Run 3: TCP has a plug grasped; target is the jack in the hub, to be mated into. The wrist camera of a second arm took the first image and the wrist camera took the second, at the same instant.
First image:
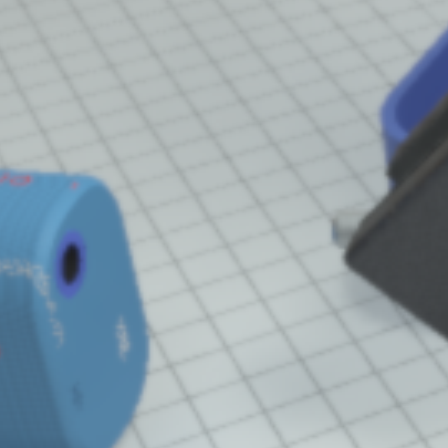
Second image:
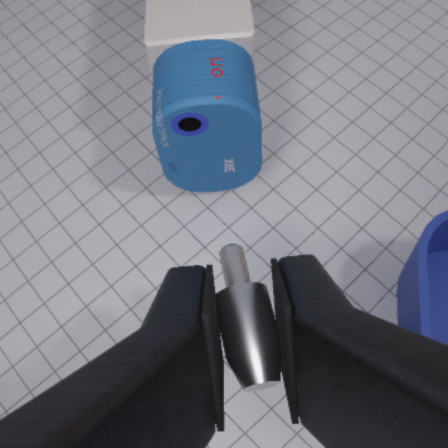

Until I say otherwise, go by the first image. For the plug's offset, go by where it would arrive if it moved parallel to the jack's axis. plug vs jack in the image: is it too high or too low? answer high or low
high
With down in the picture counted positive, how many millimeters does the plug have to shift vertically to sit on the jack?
7.7 mm
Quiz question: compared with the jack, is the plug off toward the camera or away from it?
Away from it
